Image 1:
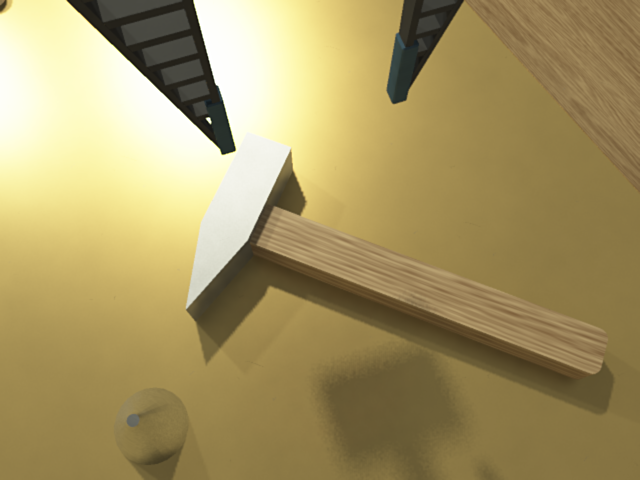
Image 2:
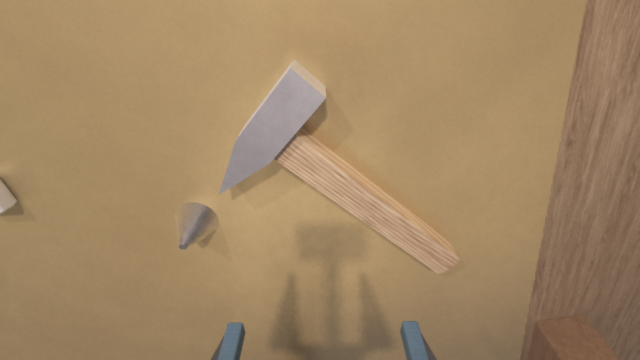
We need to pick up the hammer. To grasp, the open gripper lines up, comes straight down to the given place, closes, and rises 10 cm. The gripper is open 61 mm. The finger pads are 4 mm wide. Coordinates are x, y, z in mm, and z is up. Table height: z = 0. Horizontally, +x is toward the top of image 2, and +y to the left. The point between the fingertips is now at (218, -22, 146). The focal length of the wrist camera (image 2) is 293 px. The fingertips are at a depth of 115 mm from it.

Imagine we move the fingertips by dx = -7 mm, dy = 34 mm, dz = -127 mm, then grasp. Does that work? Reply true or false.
false

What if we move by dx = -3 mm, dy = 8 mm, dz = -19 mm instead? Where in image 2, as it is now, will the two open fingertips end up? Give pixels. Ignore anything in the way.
(237, 291) and (372, 290)

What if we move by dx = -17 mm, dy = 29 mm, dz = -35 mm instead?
(207, 282) and (323, 281)
